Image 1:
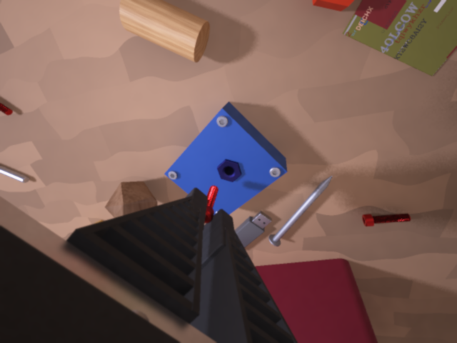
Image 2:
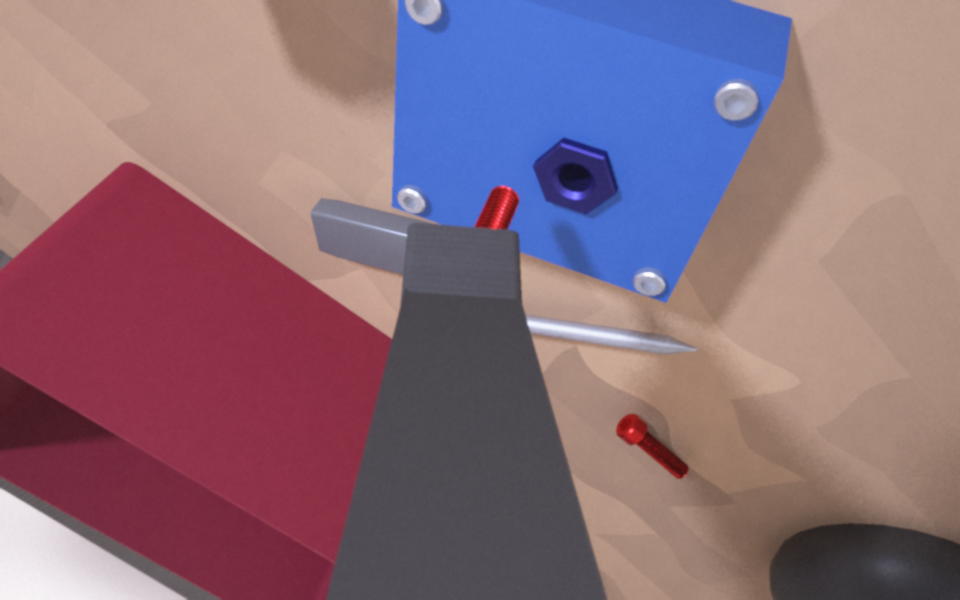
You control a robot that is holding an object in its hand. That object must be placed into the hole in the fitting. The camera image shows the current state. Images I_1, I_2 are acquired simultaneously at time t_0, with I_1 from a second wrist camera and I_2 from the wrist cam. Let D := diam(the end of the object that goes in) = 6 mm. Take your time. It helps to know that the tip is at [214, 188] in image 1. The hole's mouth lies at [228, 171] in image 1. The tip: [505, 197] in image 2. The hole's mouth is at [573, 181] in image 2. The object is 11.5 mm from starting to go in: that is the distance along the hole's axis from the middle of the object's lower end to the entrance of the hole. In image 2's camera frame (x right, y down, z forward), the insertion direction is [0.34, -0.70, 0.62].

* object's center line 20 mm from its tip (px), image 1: [207, 208]
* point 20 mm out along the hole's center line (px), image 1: [222, 187]
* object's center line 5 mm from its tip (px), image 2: [497, 214]
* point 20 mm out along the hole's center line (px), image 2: [544, 247]
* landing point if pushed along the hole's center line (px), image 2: [523, 161]
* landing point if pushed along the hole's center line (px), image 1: [218, 180]
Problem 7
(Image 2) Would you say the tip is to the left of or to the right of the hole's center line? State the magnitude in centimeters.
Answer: left, 1.1 cm
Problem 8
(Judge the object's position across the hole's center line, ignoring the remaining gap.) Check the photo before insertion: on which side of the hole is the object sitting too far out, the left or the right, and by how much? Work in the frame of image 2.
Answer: The left, 11 mm
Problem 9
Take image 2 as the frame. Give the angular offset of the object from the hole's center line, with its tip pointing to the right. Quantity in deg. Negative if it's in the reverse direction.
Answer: -2
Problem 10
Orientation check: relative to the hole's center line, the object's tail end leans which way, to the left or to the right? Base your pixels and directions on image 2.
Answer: right
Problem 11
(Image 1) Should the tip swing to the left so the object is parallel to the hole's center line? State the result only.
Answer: no
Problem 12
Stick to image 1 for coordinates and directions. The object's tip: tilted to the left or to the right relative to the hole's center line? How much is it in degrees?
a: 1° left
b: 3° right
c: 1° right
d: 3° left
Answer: d
